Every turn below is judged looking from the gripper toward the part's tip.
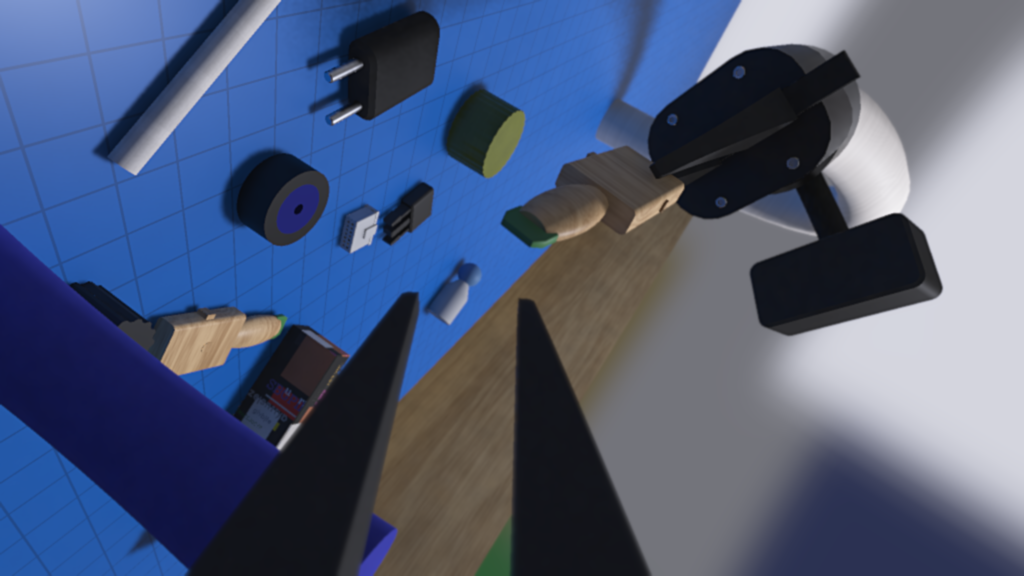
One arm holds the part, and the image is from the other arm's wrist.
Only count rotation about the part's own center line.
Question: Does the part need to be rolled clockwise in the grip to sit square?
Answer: no
